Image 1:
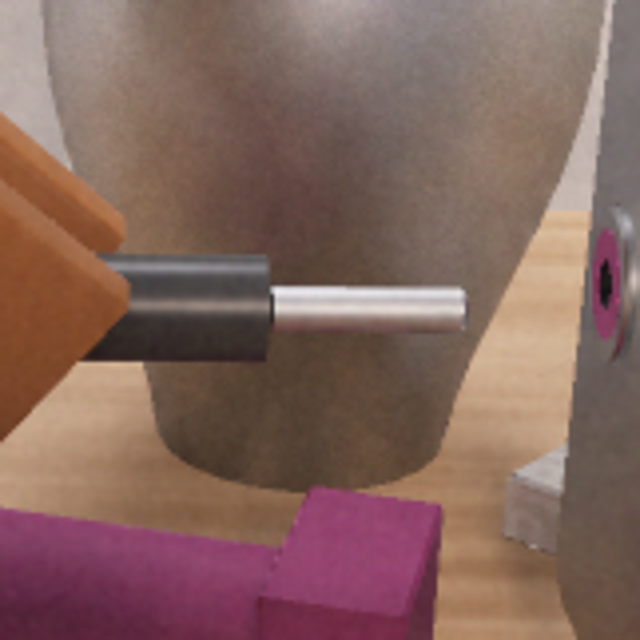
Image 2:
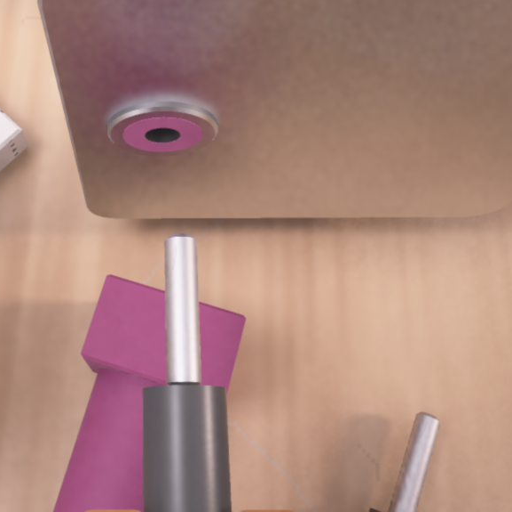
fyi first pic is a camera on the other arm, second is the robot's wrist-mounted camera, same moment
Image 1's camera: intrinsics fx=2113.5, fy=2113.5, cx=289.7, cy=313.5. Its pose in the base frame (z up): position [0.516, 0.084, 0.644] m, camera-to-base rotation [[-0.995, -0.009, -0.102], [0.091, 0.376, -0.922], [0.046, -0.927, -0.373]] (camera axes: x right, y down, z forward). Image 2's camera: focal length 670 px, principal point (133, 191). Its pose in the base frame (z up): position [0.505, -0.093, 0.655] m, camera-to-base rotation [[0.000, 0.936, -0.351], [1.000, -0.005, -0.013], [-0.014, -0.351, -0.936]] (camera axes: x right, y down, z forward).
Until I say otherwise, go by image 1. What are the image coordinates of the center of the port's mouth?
(605, 284)
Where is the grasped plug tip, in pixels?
(466, 310)
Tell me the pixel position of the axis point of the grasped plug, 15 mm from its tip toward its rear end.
(298, 309)
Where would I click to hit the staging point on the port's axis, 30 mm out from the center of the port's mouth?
(274, 281)
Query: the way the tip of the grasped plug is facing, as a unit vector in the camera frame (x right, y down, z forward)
[0.99, 0.01, 0.10]
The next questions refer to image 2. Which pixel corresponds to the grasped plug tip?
(180, 236)
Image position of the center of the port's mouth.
(162, 135)
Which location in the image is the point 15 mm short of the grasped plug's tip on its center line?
(183, 361)
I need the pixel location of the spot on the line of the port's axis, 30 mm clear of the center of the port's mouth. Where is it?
(166, 378)
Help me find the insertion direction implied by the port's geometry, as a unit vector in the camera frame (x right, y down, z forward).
[0.00, -0.94, 0.35]
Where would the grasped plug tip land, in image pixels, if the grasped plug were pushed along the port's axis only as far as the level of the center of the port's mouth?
(177, 141)
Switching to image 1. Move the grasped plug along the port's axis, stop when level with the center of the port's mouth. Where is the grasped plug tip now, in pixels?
(608, 312)
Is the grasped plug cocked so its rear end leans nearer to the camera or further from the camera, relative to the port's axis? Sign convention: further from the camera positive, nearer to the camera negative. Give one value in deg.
0
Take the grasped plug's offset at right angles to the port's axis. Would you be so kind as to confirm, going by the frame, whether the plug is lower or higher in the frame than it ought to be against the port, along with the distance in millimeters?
Lower, 2 mm
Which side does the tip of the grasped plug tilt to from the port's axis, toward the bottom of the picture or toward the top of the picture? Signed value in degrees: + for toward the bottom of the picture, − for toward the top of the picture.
0
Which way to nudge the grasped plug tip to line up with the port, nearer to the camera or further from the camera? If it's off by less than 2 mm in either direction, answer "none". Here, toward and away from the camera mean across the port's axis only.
none
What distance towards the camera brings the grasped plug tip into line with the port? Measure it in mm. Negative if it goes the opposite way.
-1
